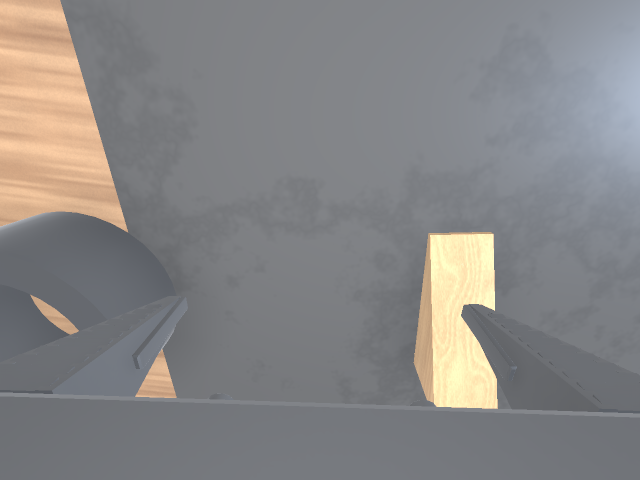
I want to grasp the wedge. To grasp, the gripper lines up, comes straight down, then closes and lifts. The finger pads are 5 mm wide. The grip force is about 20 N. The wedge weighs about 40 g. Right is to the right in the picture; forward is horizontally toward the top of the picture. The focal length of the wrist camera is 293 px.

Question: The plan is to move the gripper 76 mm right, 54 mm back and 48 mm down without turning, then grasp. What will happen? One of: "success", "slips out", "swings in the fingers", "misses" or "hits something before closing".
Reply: success

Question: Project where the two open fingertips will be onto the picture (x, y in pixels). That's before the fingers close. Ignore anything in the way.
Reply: [368, 335] and [541, 340]

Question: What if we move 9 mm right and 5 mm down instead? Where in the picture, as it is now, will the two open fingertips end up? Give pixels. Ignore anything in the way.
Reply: [217, 295] and [481, 302]

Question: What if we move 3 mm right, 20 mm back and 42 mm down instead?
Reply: [235, 288] and [427, 293]
